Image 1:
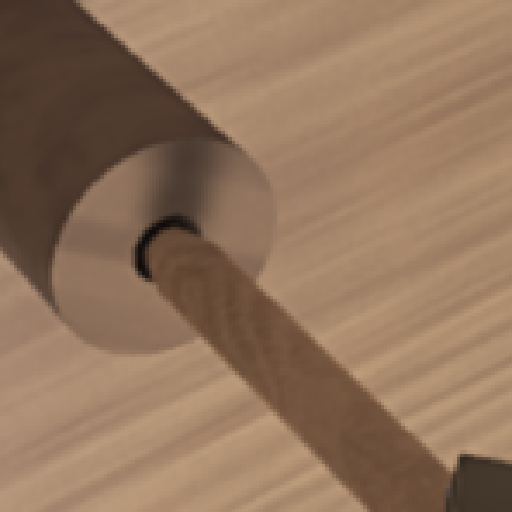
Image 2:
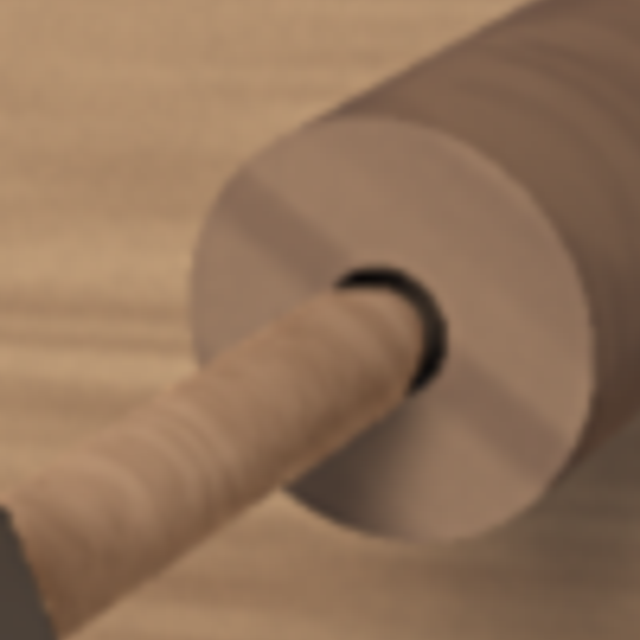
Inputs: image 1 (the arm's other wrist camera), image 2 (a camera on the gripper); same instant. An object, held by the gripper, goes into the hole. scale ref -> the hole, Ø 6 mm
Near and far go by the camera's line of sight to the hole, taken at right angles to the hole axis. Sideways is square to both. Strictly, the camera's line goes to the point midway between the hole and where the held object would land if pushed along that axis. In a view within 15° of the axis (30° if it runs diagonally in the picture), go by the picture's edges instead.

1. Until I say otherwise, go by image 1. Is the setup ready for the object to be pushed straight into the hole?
Yes. It's lined up and straight, so guide it straight in.
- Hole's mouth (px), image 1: [167, 249]
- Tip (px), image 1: [168, 250]
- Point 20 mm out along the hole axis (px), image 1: [299, 381]
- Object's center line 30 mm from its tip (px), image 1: [375, 457]
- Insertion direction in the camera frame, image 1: [-0.58, -0.47, 0.67]
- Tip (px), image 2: [383, 332]
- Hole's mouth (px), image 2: [385, 331]
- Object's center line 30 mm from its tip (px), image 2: [47, 557]
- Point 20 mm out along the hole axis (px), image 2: [173, 474]
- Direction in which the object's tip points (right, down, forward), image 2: [0.51, -0.22, 0.83]
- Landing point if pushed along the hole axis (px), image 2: [384, 331]
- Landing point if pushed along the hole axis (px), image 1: [168, 249]
